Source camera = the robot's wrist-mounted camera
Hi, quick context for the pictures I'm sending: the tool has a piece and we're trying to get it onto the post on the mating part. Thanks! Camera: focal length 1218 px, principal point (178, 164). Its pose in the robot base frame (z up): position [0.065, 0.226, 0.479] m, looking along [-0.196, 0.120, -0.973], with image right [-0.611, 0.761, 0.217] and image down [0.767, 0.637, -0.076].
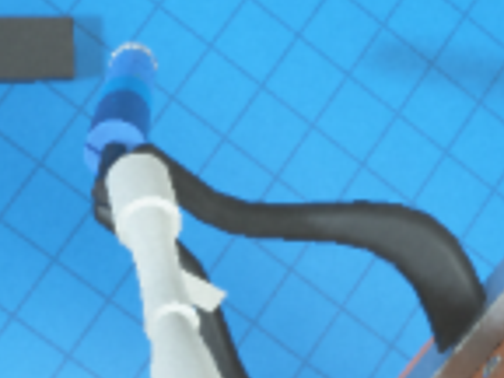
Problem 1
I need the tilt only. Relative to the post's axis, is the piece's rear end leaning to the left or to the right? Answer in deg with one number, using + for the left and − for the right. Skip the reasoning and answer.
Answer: -11
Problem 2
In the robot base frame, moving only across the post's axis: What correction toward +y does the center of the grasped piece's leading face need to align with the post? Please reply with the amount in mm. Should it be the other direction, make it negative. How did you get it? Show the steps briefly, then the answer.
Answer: Move to the right ≈ -5.2 mm, along [-0.48, 0.86, 0.16]
Move further from the camera ≈ 4.6 mm, along [0.79, 0.51, -0.35]
y: -5.2 × 0.86 + 4.6 × 0.51 = -2.1 mm
Answer: -2.1
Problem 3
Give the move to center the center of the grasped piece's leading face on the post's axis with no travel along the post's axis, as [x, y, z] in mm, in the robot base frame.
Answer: [6.1, -2.1, -2.4]
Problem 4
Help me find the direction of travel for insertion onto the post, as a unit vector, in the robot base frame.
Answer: [-0.38, -0.04, -0.92]
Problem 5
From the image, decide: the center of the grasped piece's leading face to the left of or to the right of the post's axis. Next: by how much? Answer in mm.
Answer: Right, 5.2 mm
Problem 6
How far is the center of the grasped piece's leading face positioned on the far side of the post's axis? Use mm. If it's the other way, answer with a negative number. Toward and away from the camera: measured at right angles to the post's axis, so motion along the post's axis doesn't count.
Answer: -4.6
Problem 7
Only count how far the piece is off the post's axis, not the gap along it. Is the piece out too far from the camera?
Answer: No
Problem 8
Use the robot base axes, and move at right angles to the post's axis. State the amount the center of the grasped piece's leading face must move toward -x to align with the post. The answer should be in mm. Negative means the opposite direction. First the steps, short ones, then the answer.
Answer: Move to the right ≈ -5.2 mm, along [-0.48, 0.86, 0.16]
Move further from the camera ≈ 4.6 mm, along [0.79, 0.51, -0.35]
x: -5.2 × -0.48 + 4.6 × 0.79 = 6.1 mm
Answer: -6.1
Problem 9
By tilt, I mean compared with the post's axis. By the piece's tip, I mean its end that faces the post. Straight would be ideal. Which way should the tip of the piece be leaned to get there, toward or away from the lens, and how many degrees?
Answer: Away from the lens, 15°
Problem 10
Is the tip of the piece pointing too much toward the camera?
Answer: Yes
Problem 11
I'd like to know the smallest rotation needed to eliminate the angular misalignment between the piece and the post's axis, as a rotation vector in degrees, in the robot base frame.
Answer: [16, -7, -6]
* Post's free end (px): (106, 195)
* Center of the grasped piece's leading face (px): (137, 179)
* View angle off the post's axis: 16°
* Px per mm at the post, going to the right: 5.5
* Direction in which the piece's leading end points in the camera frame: [-0.15, -0.50, 0.85]
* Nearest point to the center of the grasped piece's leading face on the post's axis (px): (105, 198)
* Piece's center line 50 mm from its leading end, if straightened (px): (126, 271)
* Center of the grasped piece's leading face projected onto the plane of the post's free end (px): (138, 176)
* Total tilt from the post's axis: 18°
